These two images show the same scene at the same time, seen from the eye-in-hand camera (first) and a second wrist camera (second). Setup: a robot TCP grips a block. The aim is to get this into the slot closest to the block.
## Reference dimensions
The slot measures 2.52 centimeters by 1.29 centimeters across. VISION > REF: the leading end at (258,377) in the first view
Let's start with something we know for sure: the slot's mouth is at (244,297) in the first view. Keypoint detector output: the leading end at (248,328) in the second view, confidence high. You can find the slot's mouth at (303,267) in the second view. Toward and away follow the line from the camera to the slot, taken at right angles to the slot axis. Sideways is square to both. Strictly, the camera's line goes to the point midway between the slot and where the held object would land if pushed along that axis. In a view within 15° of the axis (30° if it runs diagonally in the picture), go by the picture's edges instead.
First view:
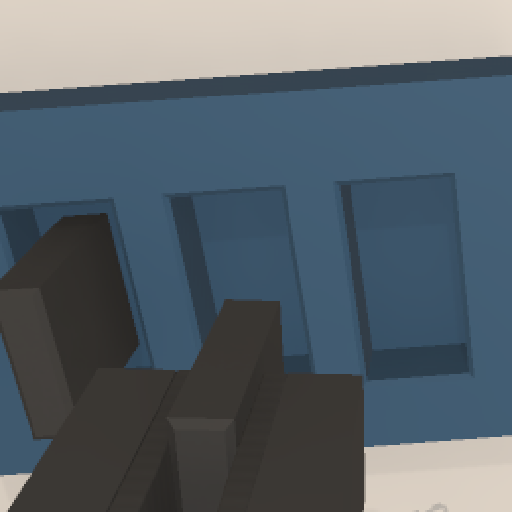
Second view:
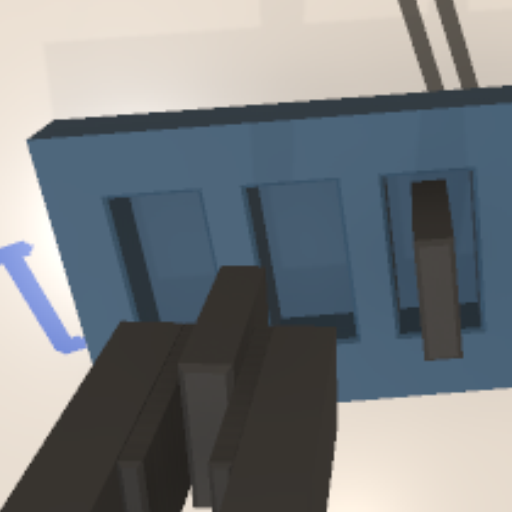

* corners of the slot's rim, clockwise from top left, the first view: (168,199), (280,191), (313,387), (211,394)
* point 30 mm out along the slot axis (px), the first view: (192,409)
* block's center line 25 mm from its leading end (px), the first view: (213,501)
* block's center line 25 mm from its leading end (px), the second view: (215,430)
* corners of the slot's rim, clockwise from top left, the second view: (245,189), (335,182), (356,339), (274,346)
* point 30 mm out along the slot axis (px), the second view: (281,360)
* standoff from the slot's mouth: 22 mm
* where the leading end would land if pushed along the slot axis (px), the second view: (269,265)
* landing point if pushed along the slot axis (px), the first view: (286,300)
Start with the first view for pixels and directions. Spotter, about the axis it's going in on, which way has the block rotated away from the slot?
Clockwise
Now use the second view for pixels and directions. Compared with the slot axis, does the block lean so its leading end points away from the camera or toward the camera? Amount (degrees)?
0.0°
